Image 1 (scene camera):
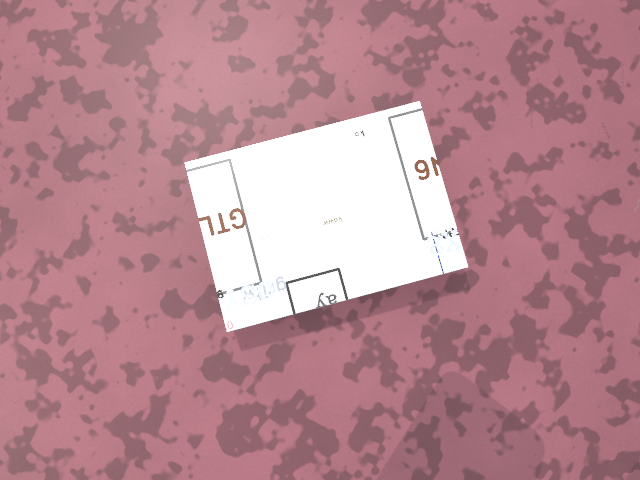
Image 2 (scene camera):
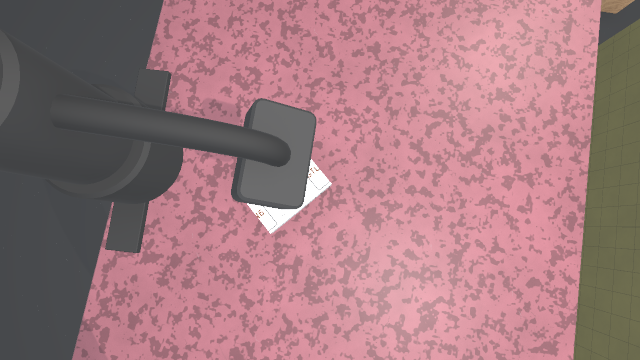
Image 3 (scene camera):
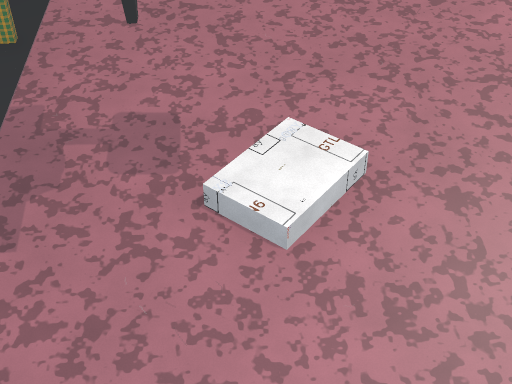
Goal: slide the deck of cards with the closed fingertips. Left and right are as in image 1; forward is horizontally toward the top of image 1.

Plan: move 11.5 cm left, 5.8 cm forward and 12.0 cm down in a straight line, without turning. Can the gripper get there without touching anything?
No
